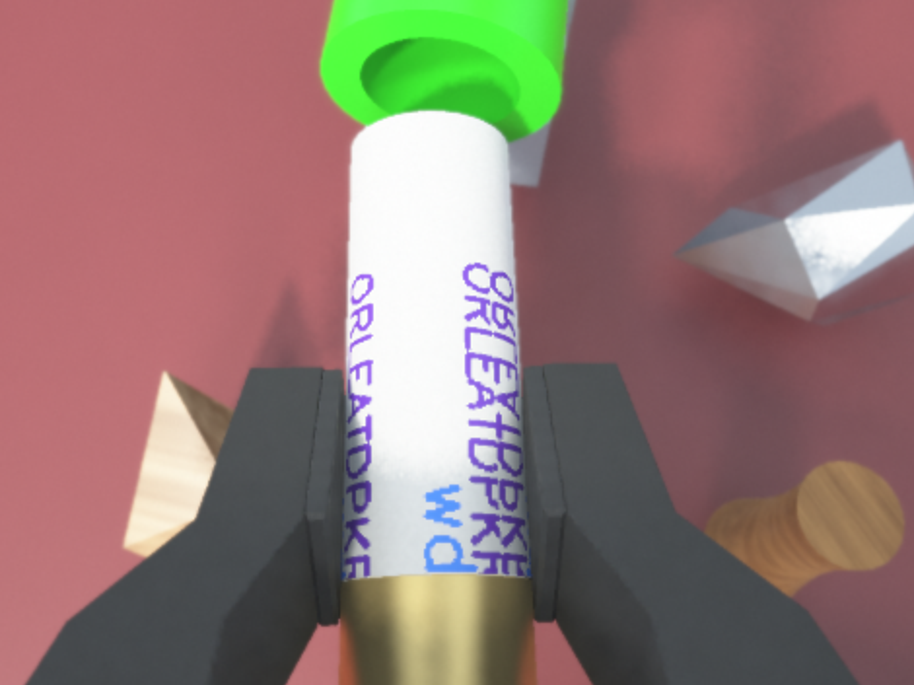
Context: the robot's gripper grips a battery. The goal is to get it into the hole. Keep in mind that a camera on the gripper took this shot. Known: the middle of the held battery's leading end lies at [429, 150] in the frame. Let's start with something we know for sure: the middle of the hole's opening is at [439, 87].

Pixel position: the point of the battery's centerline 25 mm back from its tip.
[432, 327]
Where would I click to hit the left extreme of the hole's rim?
[360, 75]
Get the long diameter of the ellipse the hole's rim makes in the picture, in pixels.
161
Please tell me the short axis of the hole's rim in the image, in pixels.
91
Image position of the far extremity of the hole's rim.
[433, 128]
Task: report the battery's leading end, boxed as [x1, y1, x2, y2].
[351, 109, 507, 185]
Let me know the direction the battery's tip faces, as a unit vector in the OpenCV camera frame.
[-0.01, -0.91, 0.42]
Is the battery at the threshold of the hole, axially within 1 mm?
No
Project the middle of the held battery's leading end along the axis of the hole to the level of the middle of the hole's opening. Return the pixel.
[438, 89]
